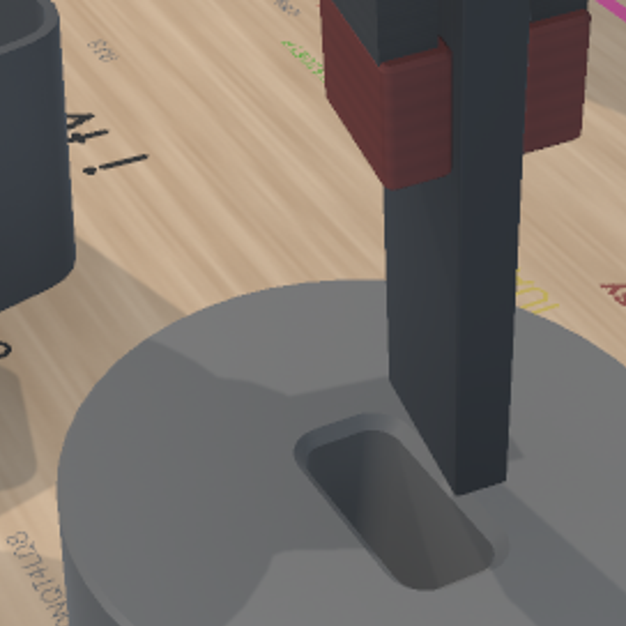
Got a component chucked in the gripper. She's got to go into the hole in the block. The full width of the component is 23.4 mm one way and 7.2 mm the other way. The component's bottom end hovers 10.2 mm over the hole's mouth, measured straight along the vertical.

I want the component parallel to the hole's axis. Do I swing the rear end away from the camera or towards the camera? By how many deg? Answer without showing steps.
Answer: away, 5.6 degrees
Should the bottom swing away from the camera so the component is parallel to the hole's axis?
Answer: no
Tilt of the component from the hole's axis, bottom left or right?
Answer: right
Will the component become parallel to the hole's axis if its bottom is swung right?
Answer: no
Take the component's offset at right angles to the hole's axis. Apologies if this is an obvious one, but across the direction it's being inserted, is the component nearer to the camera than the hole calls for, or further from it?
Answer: further
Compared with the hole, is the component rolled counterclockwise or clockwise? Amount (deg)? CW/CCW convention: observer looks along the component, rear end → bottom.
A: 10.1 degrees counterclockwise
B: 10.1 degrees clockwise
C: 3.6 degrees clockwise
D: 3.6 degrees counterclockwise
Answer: B
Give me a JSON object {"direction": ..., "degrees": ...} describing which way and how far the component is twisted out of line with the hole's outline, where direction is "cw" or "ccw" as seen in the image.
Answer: {"direction": "cw", "degrees": 10.1}
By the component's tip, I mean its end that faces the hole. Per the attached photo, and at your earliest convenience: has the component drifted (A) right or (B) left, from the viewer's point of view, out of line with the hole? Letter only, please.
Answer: A
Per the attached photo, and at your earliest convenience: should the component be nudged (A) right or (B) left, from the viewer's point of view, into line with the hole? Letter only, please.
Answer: B
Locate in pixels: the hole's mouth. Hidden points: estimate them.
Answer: (398, 497)
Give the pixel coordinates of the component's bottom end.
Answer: (446, 431)
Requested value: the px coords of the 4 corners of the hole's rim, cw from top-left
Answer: (295, 445), (385, 414), (508, 552), (413, 589)
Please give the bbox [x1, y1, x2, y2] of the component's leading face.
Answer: [392, 370, 502, 496]
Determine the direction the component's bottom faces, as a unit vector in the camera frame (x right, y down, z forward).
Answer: [0.07, 0.64, 0.77]
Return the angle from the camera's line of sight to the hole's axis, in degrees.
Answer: 46.7 degrees
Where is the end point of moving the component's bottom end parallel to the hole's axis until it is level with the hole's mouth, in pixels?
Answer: (437, 487)
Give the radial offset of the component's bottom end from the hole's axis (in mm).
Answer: 5.9 mm
